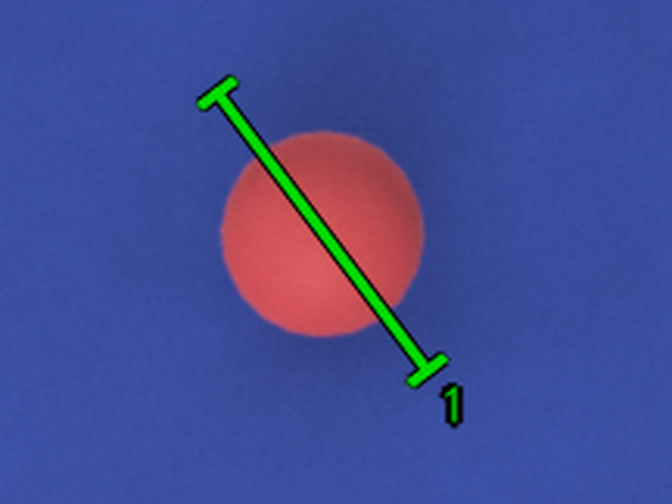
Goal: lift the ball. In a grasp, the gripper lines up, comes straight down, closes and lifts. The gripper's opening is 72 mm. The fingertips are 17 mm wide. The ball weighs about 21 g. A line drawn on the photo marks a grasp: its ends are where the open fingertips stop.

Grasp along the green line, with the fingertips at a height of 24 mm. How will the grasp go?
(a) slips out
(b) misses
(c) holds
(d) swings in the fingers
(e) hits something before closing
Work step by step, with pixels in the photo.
Open fingertips: (217, 93) and (427, 370)
Way in: clear.
The fingers overlap it by 16 mm from their tips.
Width at the pads: 39 mm
Once gripped, the pads press on it about 10° from head-on.
Weight: about 21 g
Center of mass: (322, 235), 1 mm horizontally from the middle of where it's gripped
The pads can hold that.
Answer: c
